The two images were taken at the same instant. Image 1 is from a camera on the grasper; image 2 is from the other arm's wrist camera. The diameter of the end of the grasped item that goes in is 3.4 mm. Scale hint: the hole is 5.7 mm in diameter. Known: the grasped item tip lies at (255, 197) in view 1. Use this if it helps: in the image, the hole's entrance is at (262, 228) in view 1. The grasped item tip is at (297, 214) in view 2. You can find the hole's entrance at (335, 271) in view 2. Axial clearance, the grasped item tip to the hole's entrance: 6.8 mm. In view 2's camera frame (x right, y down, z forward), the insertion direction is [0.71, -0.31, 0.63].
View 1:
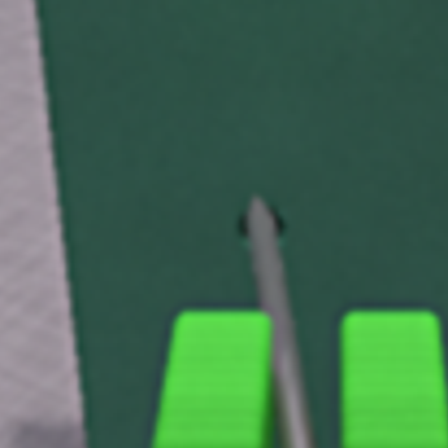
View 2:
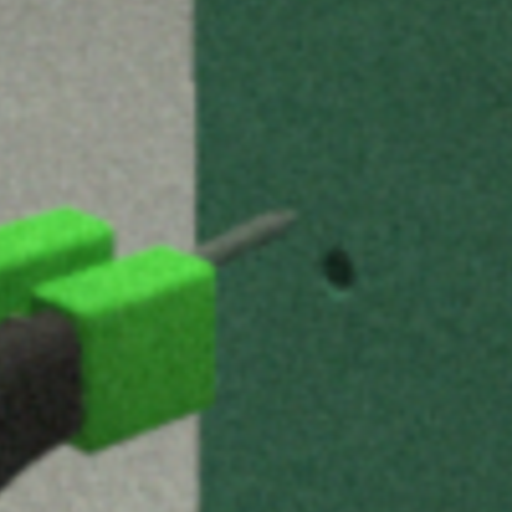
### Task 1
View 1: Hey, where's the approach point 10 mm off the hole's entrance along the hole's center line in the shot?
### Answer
(258, 275)

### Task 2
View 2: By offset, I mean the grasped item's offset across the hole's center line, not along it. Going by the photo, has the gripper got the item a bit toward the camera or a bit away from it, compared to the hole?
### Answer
A bit toward the camera, 4.4 mm.

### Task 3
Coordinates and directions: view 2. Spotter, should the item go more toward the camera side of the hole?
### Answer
No

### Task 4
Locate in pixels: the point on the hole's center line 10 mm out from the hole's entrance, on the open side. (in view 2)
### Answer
(279, 292)

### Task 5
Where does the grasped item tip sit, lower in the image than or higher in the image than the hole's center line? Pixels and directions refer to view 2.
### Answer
Higher

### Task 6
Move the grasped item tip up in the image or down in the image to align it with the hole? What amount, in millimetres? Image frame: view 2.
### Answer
Down, 8.4 mm

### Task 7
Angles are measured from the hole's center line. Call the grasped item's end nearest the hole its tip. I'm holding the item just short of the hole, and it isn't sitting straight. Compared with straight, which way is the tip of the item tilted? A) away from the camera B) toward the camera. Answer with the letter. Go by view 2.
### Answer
A

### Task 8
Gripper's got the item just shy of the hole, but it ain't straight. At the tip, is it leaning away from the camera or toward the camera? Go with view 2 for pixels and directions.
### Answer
Away

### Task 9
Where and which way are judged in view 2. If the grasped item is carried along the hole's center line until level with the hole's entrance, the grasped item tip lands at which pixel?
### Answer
(335, 201)

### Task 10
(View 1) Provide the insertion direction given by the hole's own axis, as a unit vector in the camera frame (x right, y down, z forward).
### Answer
[0.00, -0.44, 0.90]

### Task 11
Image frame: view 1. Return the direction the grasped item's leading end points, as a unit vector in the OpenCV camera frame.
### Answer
[-0.15, -0.45, 0.88]

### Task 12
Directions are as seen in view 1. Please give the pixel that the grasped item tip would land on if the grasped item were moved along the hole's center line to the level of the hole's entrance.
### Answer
(259, 168)

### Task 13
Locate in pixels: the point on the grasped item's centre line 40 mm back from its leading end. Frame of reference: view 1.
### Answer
(295, 430)

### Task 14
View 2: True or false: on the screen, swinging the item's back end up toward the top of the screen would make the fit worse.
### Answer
False

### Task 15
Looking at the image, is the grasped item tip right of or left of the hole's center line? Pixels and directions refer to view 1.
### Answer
Left

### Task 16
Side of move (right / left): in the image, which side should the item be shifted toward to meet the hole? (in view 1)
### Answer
Right
